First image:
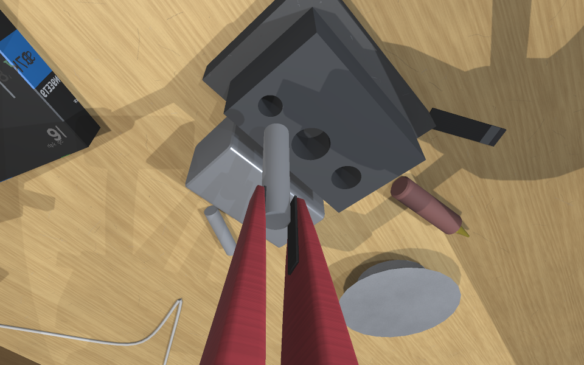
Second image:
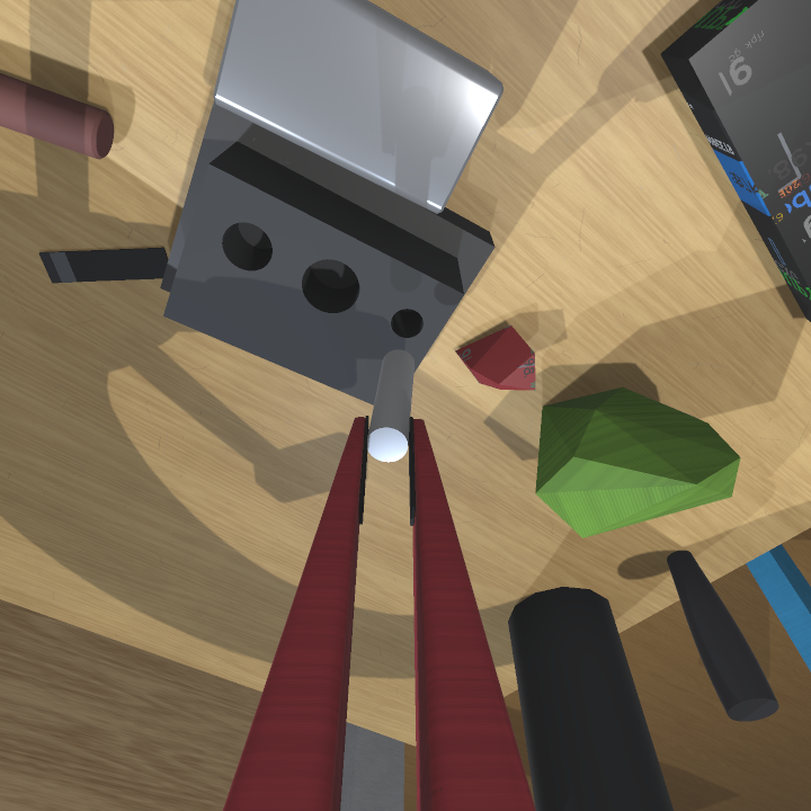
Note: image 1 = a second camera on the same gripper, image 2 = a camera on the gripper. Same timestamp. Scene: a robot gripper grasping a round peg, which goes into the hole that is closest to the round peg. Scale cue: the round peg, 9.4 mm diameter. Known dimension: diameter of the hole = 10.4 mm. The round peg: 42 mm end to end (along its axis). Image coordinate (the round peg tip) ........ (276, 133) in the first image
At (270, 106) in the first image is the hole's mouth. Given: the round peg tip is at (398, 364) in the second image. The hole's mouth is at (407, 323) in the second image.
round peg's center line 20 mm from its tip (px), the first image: (276, 170)
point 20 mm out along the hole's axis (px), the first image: (269, 132)
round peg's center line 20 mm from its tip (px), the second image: (393, 398)
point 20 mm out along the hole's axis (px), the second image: (406, 356)
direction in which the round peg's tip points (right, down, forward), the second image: [0.04, -0.50, 0.86]
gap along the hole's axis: 21.7 mm
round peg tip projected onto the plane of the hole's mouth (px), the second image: (399, 328)
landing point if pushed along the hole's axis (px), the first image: (277, 104)
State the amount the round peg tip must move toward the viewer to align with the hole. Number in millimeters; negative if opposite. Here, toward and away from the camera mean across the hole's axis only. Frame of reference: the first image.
-1.0
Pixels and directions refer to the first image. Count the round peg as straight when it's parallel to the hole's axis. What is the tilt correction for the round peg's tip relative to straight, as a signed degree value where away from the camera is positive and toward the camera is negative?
+7°
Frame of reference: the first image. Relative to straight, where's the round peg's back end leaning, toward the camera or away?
It's leaning away from the camera.
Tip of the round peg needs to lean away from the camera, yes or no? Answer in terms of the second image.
No
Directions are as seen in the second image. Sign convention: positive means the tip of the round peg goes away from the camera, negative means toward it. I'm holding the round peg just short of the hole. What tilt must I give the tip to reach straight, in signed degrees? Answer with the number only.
-6
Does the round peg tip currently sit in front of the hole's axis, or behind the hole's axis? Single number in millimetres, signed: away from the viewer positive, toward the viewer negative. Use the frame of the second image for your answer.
1.8
